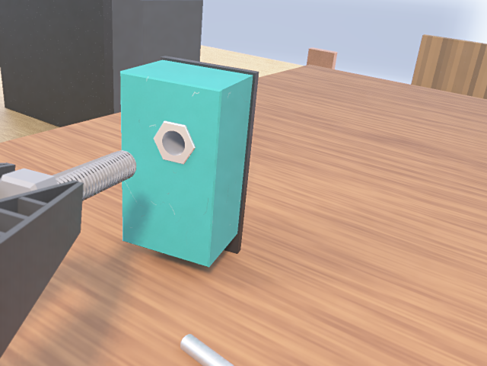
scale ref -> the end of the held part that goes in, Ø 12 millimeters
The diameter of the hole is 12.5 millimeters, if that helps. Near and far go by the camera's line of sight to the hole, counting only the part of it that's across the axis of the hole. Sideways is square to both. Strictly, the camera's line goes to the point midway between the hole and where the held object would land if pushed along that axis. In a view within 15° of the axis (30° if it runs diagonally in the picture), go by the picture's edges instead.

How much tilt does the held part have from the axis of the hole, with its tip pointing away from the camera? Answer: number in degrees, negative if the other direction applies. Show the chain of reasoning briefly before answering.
Tip at (123, 164)
20 mm back along its center line: (96, 176)
If it were straight, that would be at (92, 181)
The difference has a component of 5.3 px towards the camera
At about 2.04 px/mm, that's 5.3 / 2.04 = 2.6 mm
Its tail end leans asin(2.6 / 20) = 7° that way, so its tip points away from the camera
=> 7

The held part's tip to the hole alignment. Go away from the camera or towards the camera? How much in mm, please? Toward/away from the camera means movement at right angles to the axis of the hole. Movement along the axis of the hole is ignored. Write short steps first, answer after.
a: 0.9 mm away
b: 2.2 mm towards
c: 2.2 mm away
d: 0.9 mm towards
Tip at (123, 164), hole at (173, 143)
Gap along the axis ≈ 41.9 mm
Pushed straight in, it lands at (174, 136)
Its miss has a component of 3.8 px towards the camera
Scale that way ≈ 1.74 px/mm
Offset = 3.8 / 1.74 = 2.2 mm
=> c

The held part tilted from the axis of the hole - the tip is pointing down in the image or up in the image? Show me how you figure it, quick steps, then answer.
Tip at (123, 164)
20 mm back along its center line: (96, 176)
If it were straight, that would be at (92, 181)
The difference has a component of 3.1 px up in the image
At about 2.77 px/mm, that's 3.1 / 2.77 = 1.1 mm
Its tail end leans asin(1.1 / 20) = 3° that way, so its tip points down in the image
=> Down

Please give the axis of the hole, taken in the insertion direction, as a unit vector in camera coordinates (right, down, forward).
[0.36, -0.35, 0.86]
